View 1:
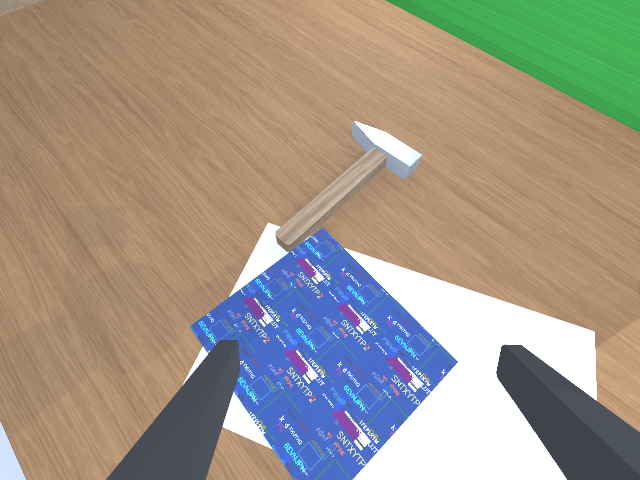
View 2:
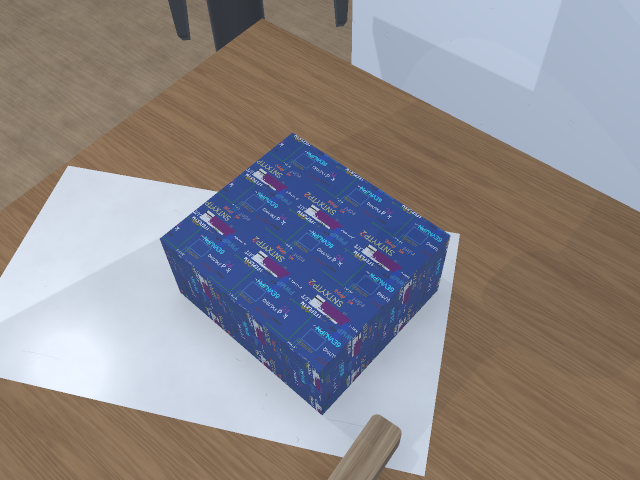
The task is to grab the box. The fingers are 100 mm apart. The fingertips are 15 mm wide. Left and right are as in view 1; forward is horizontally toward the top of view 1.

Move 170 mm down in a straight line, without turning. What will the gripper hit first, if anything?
Nothing
